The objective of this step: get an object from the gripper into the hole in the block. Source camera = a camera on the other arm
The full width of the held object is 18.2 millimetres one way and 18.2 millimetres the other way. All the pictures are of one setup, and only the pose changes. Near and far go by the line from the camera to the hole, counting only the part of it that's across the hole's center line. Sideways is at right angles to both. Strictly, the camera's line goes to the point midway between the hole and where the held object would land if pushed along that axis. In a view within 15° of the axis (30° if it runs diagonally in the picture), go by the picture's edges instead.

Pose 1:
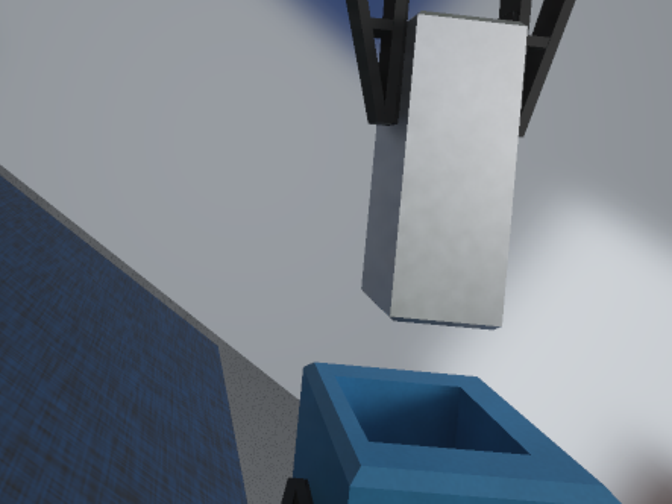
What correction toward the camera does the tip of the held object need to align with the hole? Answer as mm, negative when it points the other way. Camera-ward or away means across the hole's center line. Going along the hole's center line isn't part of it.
2
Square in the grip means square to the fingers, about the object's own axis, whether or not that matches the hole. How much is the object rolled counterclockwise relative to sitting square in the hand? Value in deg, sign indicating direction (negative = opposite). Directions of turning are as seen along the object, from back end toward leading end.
0
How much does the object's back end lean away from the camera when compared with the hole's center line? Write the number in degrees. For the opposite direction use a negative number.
0
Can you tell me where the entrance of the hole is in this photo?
(420, 410)

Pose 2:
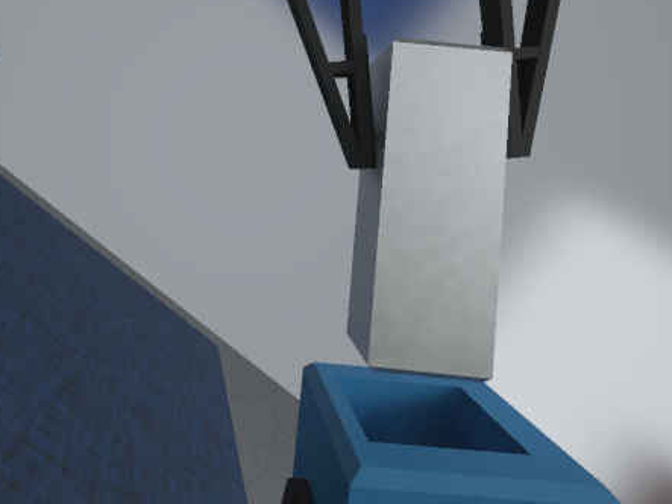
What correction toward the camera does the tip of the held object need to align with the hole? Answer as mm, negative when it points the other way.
-6
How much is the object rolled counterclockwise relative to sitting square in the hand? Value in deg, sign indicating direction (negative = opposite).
0
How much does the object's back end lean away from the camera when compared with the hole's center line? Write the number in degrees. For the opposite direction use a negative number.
2
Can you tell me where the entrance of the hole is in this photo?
(420, 410)

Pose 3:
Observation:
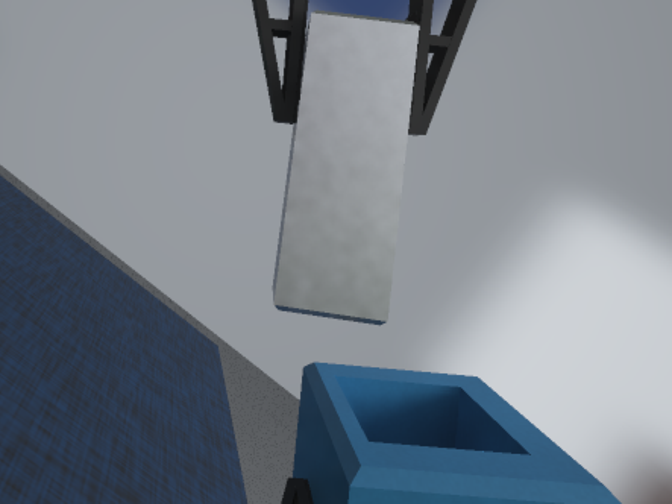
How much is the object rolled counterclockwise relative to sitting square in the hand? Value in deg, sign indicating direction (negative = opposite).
-5
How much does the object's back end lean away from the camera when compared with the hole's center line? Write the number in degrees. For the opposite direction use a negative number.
4
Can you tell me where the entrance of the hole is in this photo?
(420, 410)

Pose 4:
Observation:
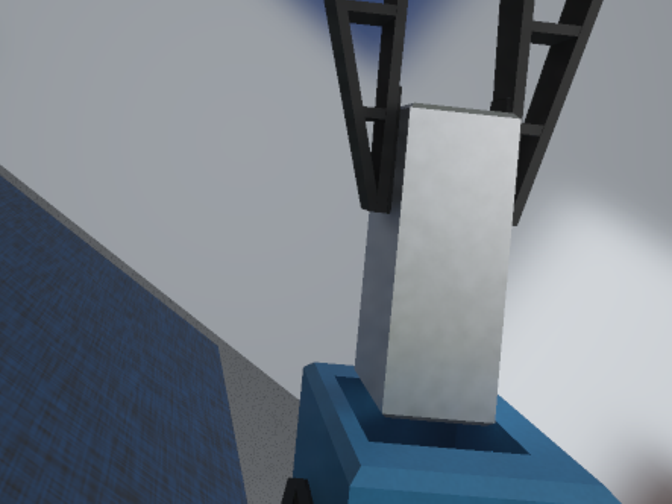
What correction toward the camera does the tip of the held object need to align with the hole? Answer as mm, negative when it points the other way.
2
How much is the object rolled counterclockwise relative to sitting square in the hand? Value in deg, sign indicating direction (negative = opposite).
0
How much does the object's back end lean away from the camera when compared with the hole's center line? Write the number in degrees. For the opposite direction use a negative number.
0
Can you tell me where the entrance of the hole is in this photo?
(420, 410)

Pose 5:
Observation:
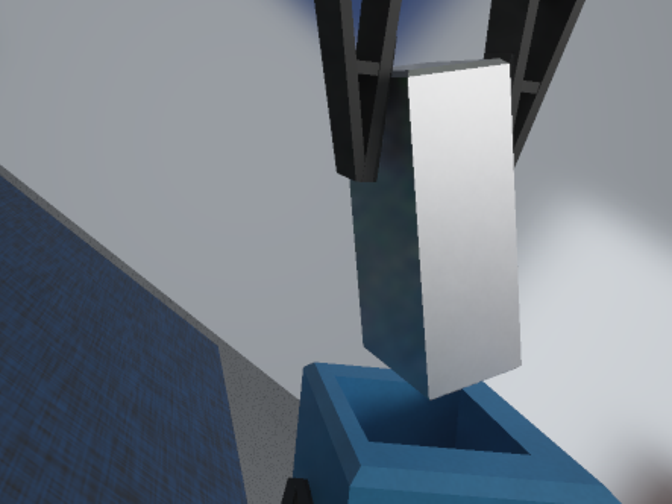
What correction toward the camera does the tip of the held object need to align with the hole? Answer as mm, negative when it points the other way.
1
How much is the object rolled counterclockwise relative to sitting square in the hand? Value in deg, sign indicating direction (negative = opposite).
1
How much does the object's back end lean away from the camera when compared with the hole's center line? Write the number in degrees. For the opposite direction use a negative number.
-14
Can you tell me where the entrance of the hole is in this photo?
(420, 410)

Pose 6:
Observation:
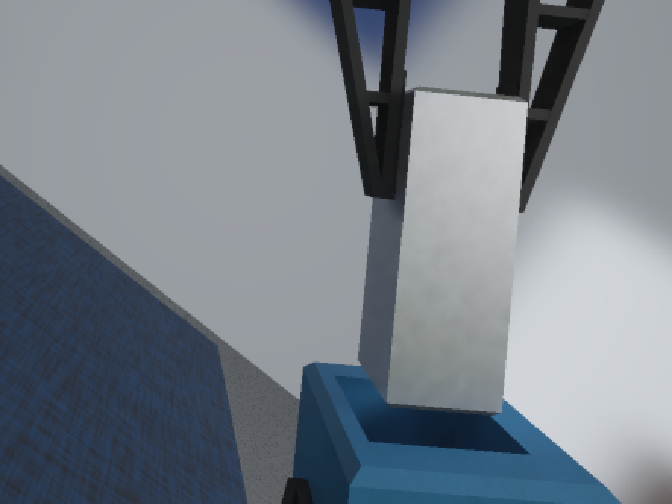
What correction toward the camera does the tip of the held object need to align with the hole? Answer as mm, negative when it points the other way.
0
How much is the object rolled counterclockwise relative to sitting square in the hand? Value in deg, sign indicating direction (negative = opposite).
0
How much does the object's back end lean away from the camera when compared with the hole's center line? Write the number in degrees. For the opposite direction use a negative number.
0
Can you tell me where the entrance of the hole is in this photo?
(420, 410)

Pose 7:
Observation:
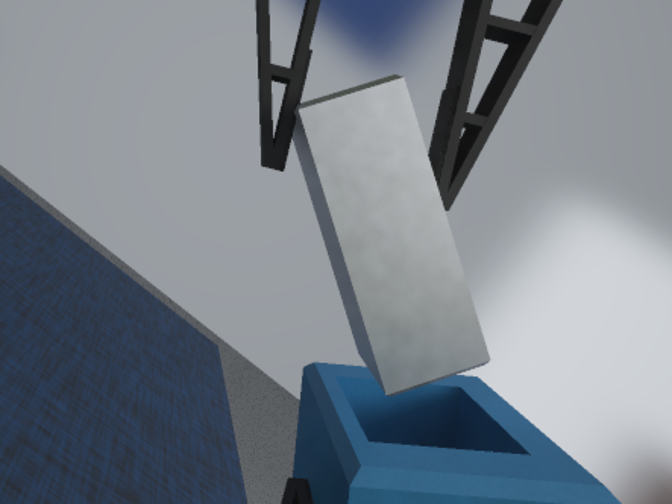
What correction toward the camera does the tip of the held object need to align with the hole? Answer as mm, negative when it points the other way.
5
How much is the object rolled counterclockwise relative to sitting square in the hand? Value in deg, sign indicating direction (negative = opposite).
0
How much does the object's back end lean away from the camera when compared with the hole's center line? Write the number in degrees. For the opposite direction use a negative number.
-10
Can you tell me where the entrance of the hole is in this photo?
(420, 410)

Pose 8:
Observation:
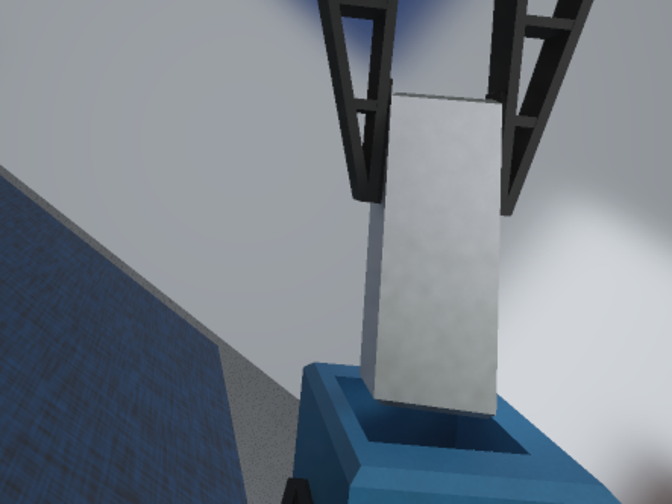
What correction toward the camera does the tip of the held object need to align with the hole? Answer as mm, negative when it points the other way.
-2
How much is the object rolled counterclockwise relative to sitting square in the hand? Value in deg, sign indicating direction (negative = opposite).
-8
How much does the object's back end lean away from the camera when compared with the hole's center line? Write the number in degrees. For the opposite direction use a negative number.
9
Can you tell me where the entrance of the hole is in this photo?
(420, 410)
